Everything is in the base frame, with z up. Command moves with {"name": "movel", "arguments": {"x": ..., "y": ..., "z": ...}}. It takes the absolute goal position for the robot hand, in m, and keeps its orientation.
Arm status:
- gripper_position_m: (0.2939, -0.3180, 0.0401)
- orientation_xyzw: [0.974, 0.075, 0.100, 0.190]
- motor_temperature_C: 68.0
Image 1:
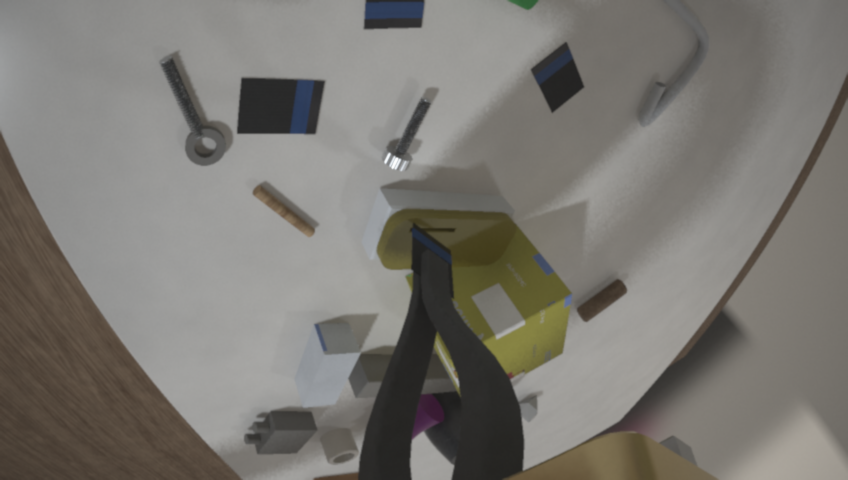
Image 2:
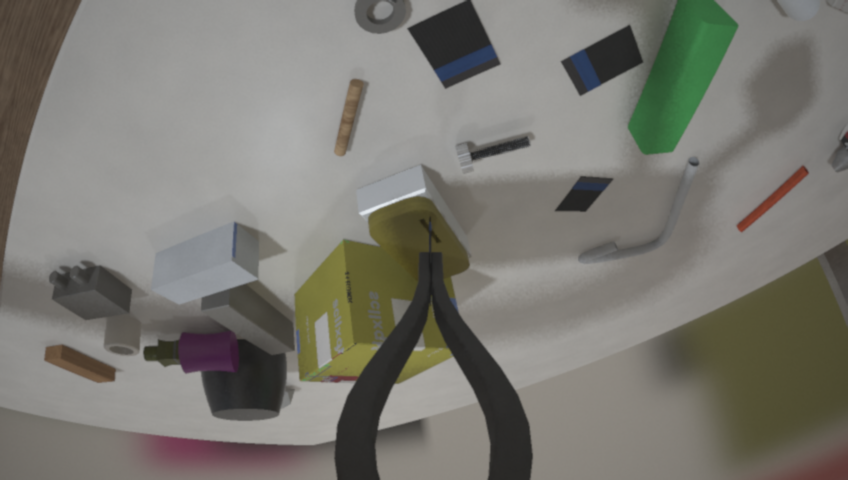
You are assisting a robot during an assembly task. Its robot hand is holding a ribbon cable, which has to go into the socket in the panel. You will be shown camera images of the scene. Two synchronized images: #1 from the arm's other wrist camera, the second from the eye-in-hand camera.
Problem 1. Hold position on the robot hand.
{"name": "movel", "arguments": {"x": 0.2939, "y": -0.3180, "z": 0.0401}}

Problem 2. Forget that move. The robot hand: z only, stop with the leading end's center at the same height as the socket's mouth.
{"name": "movel", "arguments": {"x": 0.2939, "y": -0.3180, "z": 0.0357}}
